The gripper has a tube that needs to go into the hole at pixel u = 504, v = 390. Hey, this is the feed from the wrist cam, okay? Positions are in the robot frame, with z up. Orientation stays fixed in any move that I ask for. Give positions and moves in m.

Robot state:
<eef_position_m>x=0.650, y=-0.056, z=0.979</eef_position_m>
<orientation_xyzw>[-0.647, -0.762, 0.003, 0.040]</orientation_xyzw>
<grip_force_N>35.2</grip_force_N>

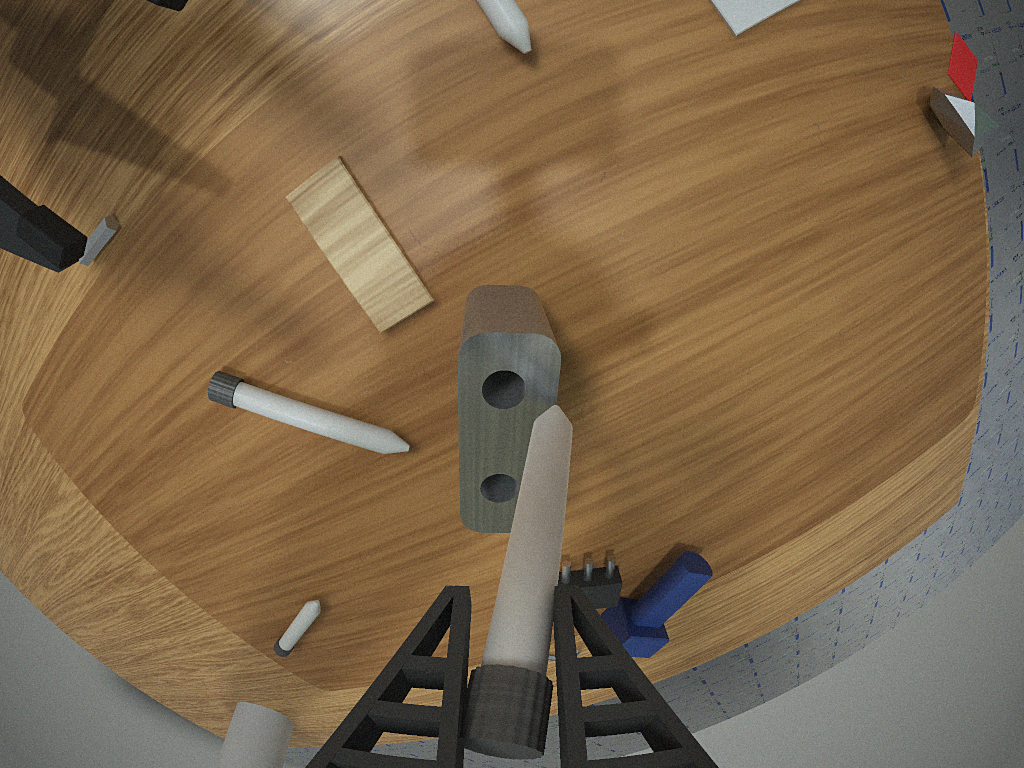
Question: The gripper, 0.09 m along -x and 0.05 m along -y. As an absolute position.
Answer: x=0.560, y=-0.106, z=0.979

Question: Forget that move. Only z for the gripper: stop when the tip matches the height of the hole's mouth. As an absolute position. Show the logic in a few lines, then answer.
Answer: Now at x=0.650, y=-0.056, z=0.979
Move by x=0.000, y=0.000, z=-0.003
x: 0.650 + 0.000 = 0.650
y: -0.056 + 0.000 = -0.056
z: 0.979 - 0.003 = 0.976
Answer: x=0.650, y=-0.056, z=0.976
